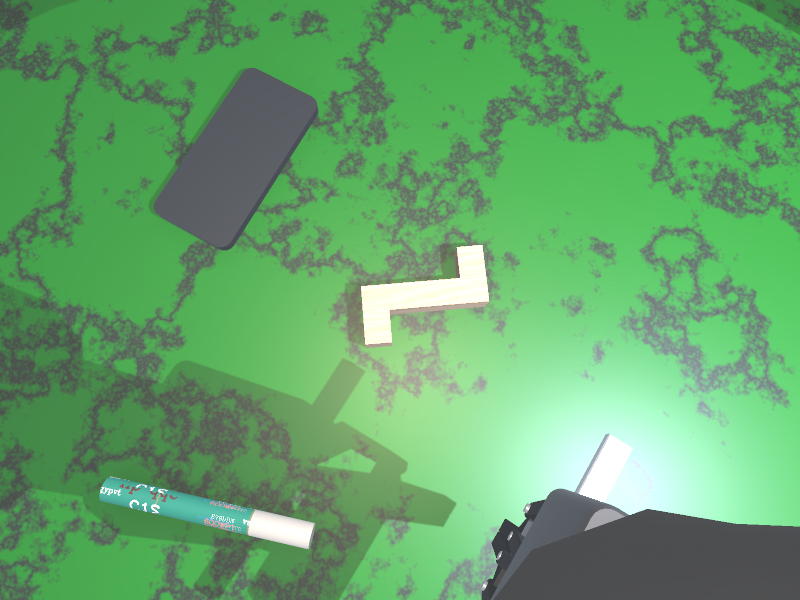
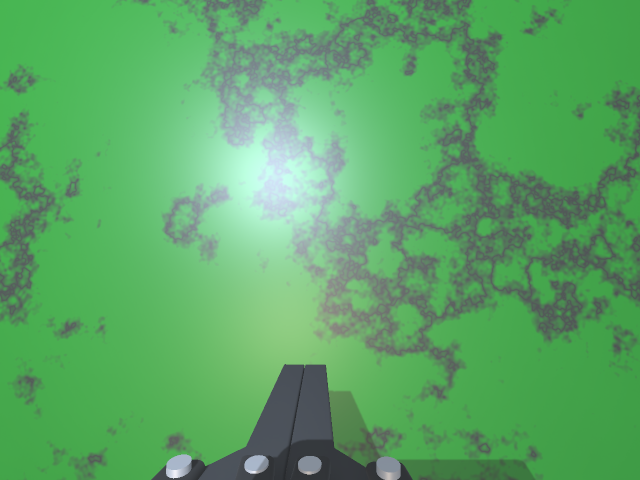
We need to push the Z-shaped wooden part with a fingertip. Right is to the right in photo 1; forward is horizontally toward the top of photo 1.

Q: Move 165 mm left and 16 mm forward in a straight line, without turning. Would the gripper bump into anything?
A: No.
